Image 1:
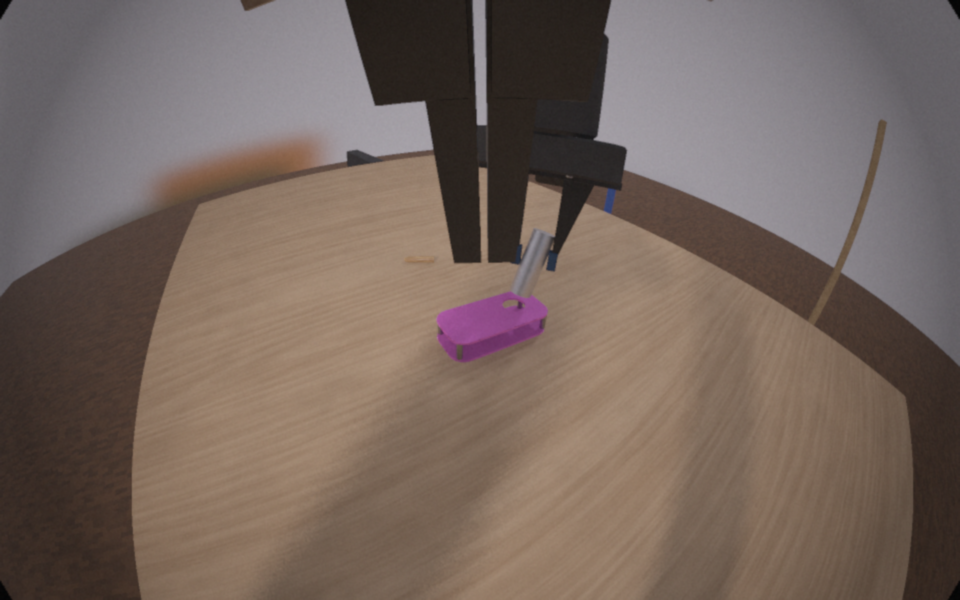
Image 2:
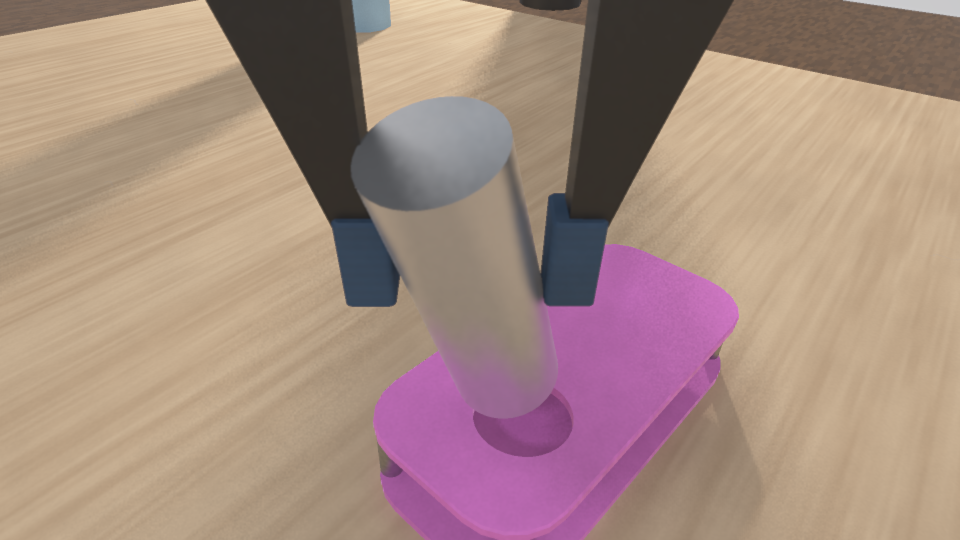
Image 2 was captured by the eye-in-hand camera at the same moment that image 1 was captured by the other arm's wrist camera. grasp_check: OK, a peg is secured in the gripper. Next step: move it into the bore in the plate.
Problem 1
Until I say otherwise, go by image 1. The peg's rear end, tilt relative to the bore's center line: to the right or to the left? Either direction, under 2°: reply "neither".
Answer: right
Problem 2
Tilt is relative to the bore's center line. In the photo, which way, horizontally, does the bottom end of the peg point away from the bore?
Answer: Left
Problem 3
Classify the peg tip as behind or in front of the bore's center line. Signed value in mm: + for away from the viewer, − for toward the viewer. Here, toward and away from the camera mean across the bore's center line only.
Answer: -0.2
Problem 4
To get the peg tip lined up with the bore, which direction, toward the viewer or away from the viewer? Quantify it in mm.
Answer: away, 0.2 mm
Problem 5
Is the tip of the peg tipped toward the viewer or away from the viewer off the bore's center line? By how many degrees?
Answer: toward, 15°
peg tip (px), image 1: x=520, y=292
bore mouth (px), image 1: x=514, y=304
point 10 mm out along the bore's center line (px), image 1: x=515, y=294
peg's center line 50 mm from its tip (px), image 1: x=542, y=237
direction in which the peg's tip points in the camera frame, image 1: [-0.33, 0.88, 0.35]
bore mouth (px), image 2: x=523, y=414
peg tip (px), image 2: x=506, y=369
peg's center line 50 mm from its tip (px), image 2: x=439, y=175
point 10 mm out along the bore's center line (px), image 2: x=526, y=379
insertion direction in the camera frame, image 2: [-0.02, 0.81, 0.59]
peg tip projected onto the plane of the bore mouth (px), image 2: x=503, y=415
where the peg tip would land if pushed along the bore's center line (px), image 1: x=518, y=305
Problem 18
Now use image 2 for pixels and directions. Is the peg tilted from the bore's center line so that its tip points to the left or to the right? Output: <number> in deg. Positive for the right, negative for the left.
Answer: +11
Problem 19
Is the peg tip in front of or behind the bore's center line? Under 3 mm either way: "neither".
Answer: neither
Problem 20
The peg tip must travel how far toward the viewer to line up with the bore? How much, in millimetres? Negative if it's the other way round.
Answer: -0.7
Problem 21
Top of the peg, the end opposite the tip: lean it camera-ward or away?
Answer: Away
